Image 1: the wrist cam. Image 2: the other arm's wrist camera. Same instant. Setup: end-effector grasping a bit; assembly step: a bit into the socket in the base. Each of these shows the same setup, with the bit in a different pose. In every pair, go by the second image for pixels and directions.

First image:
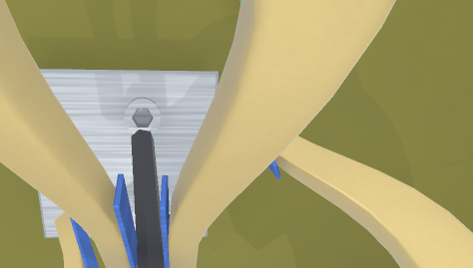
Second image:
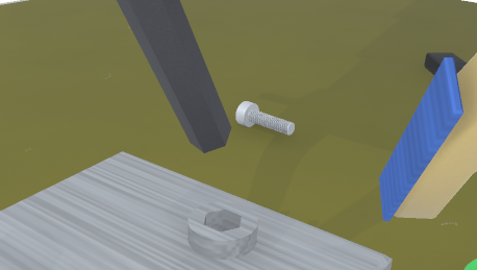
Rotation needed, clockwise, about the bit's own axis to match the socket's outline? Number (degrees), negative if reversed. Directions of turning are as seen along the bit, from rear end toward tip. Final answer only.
-14
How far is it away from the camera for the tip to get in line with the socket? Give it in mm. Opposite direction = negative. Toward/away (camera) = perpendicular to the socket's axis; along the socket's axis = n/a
3.2
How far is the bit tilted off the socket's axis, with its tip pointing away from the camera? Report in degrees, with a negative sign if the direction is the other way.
28

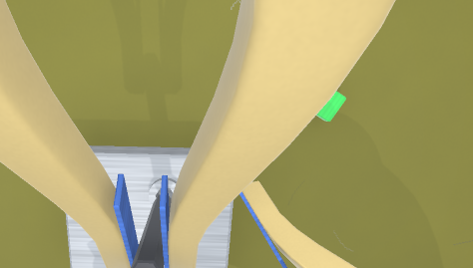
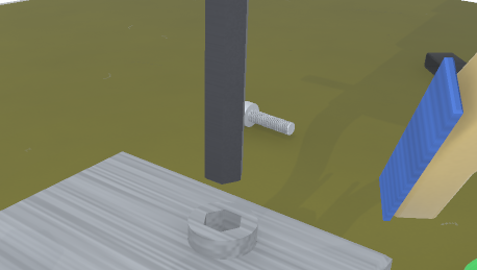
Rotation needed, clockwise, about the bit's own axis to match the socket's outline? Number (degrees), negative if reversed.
0
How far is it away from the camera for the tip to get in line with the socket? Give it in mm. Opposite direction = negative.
0.0
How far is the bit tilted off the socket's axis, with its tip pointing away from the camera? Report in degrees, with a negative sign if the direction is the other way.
0
